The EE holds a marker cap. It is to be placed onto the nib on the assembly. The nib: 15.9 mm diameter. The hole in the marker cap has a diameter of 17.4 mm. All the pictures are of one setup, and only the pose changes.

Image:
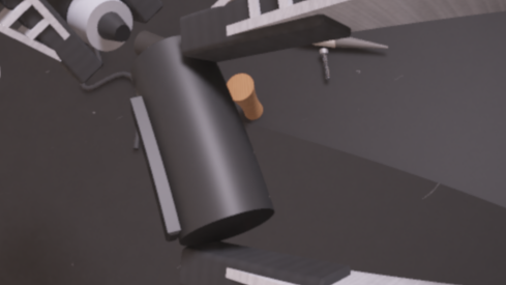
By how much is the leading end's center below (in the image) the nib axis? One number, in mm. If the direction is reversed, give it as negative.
0

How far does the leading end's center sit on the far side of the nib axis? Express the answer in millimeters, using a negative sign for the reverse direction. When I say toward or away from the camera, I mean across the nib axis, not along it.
5

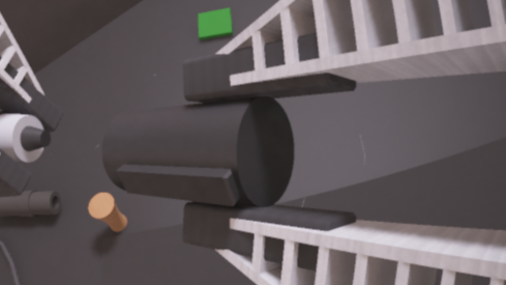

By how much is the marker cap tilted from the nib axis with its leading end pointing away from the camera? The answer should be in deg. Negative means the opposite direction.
20

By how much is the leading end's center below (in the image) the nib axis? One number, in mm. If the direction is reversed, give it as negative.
3

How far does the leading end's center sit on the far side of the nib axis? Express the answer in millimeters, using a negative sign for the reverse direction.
0

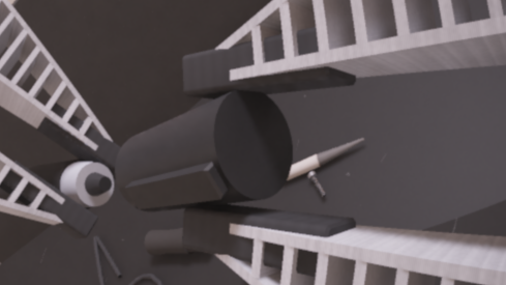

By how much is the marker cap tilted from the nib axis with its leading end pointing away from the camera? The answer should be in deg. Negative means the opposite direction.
6

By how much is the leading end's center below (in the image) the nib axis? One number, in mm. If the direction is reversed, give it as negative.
-3

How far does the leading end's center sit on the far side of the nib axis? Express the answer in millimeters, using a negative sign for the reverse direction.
-3

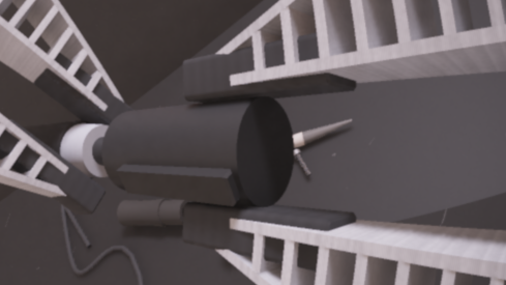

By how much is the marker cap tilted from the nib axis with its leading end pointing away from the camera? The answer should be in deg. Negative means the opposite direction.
0

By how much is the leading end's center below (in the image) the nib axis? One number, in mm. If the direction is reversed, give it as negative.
0

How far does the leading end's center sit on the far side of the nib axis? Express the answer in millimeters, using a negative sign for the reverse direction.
0

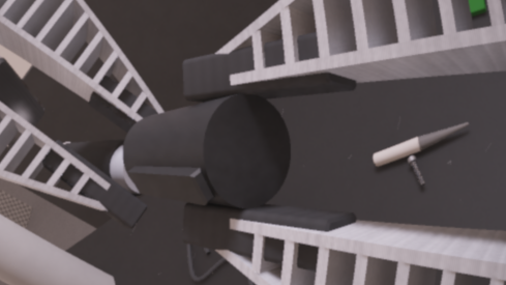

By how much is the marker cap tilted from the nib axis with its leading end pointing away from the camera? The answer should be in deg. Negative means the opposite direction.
-1

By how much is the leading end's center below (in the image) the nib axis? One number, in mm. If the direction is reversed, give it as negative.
-4

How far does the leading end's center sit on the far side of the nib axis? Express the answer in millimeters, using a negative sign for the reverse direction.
-3

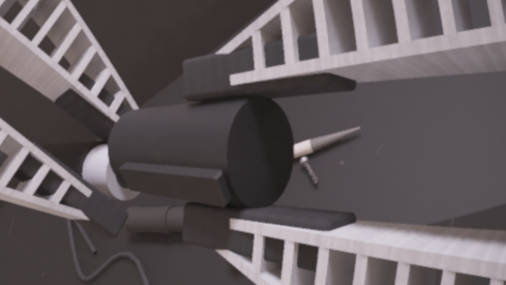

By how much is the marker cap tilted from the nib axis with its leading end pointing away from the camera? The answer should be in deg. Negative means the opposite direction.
5

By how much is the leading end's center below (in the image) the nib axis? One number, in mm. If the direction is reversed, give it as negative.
-7

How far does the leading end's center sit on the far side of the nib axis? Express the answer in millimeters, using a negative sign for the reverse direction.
-2

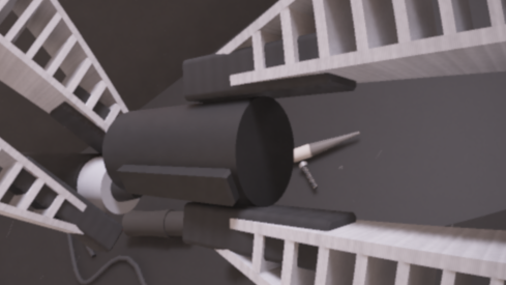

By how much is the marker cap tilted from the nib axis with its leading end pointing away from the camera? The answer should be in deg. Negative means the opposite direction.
1

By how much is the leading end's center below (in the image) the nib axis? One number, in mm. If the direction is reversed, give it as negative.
-9

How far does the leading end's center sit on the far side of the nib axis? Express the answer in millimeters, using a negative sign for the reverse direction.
-3

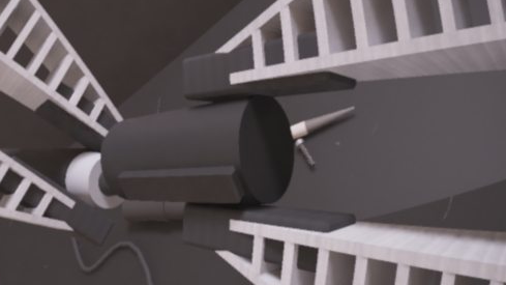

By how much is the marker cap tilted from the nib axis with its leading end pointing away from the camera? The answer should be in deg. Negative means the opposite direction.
-1

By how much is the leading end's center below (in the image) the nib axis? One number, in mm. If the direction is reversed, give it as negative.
-6

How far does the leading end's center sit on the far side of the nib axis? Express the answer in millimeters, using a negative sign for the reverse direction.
-1
